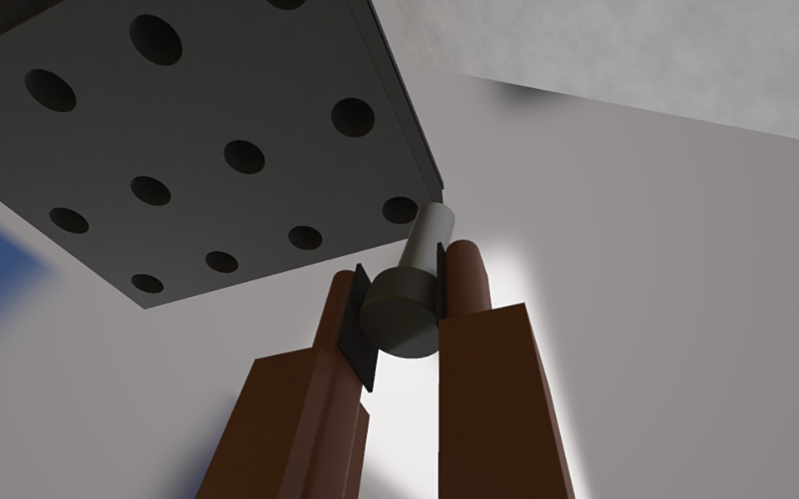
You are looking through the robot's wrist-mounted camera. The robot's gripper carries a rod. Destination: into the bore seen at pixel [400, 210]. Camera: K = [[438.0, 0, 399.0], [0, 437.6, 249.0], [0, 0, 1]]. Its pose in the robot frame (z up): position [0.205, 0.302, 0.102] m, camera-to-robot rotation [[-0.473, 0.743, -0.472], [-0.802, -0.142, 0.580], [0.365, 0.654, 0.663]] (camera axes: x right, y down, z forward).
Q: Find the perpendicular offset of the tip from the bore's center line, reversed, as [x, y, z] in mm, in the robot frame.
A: [8.5, 14.9, 1.2]

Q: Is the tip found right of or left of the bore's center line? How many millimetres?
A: 15.9 mm right

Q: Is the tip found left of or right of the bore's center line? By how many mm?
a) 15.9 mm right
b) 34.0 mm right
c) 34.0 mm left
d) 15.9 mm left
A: a

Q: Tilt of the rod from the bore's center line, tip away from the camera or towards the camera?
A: Away

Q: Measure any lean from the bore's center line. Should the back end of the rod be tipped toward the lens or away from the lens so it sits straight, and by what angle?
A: Away from the lens, 9°

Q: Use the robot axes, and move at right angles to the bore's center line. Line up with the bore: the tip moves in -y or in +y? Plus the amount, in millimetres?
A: 14.9 mm +y

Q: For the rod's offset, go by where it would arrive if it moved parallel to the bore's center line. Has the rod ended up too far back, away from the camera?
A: No

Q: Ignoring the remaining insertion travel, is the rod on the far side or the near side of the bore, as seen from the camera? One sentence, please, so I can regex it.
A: It is on the near side.

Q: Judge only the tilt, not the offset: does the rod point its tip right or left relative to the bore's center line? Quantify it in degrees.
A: 13° right

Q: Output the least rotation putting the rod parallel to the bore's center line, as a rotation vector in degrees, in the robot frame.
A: [-6, -10, -9]

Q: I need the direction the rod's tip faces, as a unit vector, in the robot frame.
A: [-0.92, 0.34, 0.21]
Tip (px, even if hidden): (436, 216)
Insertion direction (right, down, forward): [0.01, -0.72, 0.70]
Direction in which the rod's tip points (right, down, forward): [0.24, -0.60, 0.77]
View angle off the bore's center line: 41°
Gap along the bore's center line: 11.9 mm
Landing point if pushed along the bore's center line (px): (435, 198)
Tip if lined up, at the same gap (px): (399, 228)
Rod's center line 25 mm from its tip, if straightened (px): (439, 260)
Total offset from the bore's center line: 17.2 mm
